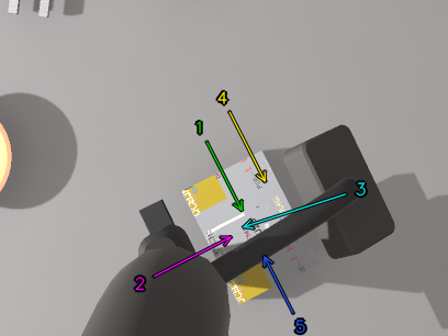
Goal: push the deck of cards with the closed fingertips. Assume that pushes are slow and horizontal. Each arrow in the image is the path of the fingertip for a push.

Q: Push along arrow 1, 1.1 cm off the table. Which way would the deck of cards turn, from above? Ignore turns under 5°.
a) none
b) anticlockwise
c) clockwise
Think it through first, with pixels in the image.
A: The push goes from (206, 141) to (241, 210).
In the image, it goes mostly down.
The center of mass is at (250, 226).
The push's line passes through the center of mass.
Pushing down, through the center of mass, slides it with almost no turn.
Answer: a
